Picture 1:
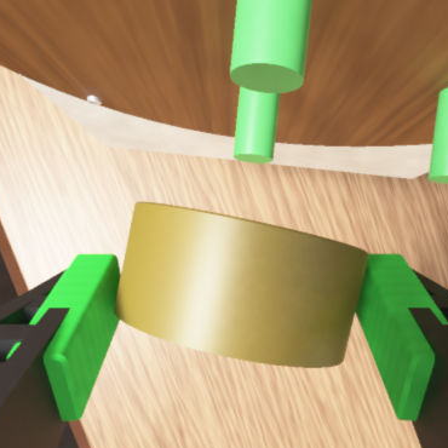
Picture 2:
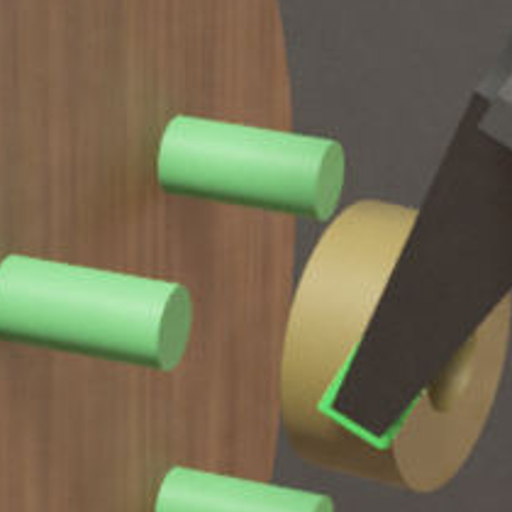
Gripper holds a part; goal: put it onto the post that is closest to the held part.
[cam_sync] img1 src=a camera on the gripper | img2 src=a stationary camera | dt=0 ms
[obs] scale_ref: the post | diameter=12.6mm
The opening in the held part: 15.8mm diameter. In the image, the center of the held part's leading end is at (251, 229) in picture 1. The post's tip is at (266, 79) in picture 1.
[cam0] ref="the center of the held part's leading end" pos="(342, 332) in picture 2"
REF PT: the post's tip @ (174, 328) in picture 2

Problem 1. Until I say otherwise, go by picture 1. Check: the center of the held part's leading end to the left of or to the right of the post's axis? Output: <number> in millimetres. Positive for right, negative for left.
0.1

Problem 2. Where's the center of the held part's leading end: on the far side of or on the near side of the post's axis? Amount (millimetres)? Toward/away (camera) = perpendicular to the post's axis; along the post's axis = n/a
4.1 mm to the near side

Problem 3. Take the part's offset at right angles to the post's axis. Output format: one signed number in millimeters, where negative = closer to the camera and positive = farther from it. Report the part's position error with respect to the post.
-4.1

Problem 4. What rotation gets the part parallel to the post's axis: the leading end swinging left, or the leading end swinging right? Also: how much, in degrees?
6° left

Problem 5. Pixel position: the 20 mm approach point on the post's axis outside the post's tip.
(254, 197)

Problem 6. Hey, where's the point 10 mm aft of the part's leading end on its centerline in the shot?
(239, 288)

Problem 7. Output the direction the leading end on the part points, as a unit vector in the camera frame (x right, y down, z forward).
[0.21, -0.97, -0.07]

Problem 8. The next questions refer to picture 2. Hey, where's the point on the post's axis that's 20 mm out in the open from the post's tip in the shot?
(303, 351)

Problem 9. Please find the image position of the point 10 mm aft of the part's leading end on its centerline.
(406, 347)

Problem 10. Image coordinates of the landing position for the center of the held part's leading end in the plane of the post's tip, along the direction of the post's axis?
(174, 301)

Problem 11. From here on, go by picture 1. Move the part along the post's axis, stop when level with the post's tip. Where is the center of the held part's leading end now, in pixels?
(268, 69)
